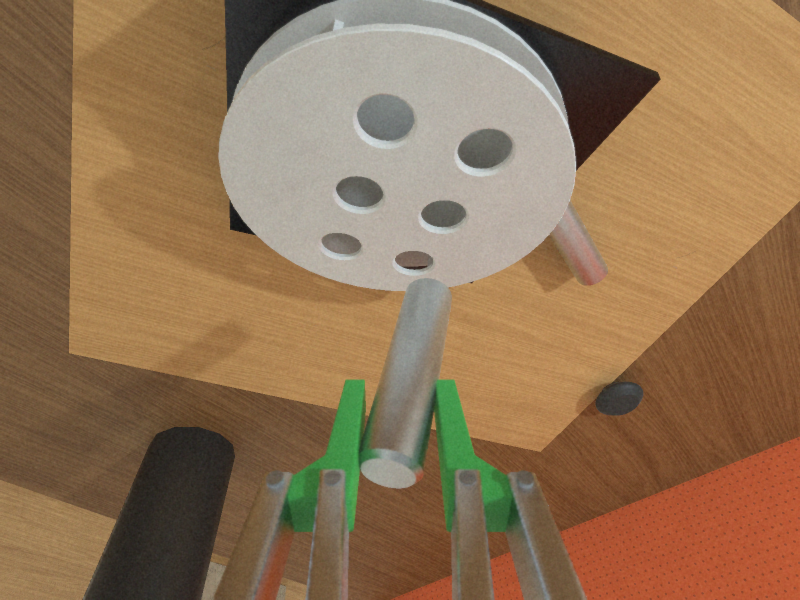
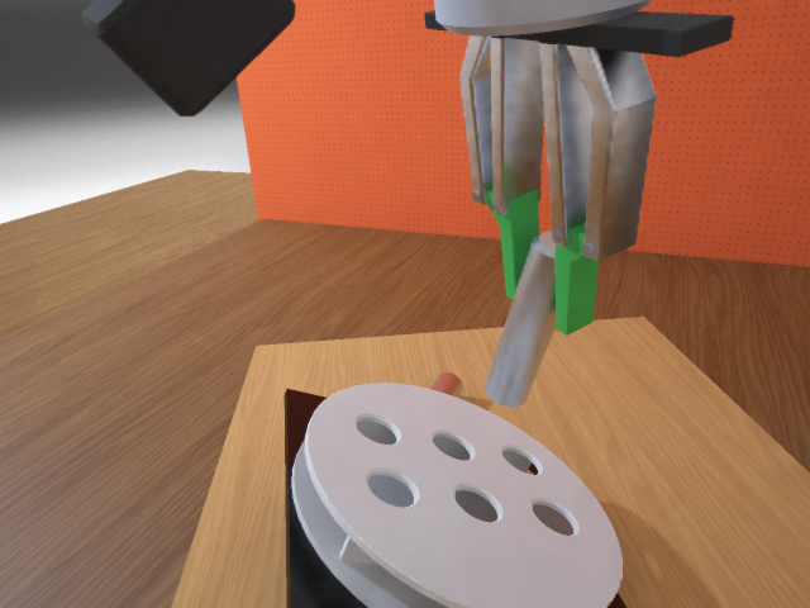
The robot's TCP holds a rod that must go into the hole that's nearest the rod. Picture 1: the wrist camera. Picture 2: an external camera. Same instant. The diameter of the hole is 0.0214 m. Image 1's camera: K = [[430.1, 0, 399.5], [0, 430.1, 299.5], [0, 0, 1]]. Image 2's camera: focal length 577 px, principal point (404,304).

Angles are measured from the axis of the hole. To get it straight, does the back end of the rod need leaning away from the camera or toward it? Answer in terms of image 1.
Away from the camera

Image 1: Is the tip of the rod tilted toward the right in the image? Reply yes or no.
yes

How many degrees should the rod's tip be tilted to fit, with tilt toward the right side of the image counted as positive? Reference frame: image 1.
-8°

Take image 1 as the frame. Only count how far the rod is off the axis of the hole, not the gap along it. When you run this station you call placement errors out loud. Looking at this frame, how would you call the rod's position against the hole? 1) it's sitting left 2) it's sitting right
1

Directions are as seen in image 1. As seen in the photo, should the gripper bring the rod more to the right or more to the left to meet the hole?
It should bring it more to the right.

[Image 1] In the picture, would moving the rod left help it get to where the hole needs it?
No

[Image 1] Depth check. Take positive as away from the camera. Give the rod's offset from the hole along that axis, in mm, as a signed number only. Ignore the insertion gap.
+10.8
